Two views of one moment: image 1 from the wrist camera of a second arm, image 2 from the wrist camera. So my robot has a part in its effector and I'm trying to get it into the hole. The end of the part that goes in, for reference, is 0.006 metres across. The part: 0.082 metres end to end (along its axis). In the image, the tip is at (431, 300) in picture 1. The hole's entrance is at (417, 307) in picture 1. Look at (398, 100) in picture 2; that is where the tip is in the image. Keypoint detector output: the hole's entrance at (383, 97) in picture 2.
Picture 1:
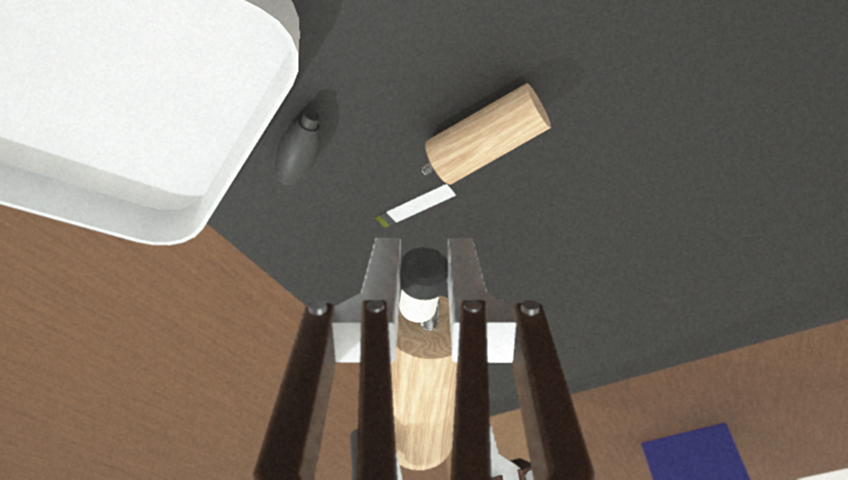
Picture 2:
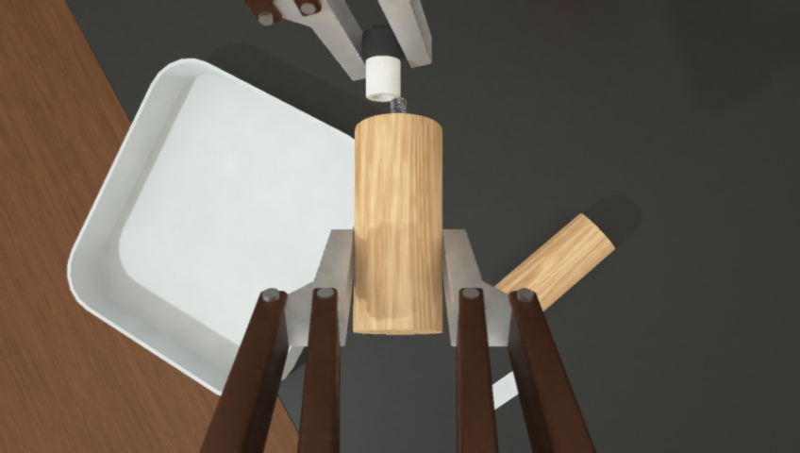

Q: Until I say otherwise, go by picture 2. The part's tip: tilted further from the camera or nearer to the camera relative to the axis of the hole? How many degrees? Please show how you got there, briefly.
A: If it were straight, the part would be seen about 75° from end-on
It's seen about 64° from end-on
Its tail end leans 75 - 64 = 11° nearer to the camera, so its tip points further from the camera
=> Further, 11°

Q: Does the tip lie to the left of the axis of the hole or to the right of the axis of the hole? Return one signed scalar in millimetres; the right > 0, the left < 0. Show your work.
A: Tip at (398, 100), hole at (383, 97)
Gap along the axis ≈ 0.6 mm
Pushed straight in, it lands at (398, 98)
Its miss has a component of 15.5 px to the right
Scale that way ≈ 2.78 px/mm
Offset = 15.5 / 2.78 = 5.6 mm
=> 5.6

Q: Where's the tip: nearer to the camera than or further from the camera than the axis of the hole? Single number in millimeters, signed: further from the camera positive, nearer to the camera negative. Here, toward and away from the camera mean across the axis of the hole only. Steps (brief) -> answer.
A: Picture 2: tip at (398, 100), hole at (383, 97)
Picture 1: tip at (431, 300), hole at (417, 307)
Let g be the gap along the axis, d the offset away from picture 2's camera, and s the offset to the right in picture 2
s ≈ 5.6 mm
In picture 2 it looks 1.1 mm out along the axis: 0.96 g + 0.27 d = 1.1
In picture 1 it looks -3.0 mm out along the axis: 0.57 g - 0.73 d - 0.38 s = -3.0
Solving: g = 0.7 mm, d = 1.7 mm
=> 1.7

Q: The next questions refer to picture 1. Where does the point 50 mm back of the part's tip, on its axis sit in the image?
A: (422, 391)

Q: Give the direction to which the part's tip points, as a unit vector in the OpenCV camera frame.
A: [0.06, -0.77, -0.63]

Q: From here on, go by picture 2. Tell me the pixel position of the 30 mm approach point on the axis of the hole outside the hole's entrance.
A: (382, 180)

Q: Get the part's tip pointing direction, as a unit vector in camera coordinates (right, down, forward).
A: [0.00, -0.97, 0.23]

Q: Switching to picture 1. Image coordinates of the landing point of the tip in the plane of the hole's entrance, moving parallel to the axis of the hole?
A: (431, 299)

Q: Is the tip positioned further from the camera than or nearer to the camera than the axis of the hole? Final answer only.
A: Further

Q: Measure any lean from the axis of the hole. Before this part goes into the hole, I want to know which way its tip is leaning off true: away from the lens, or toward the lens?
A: Away from the lens
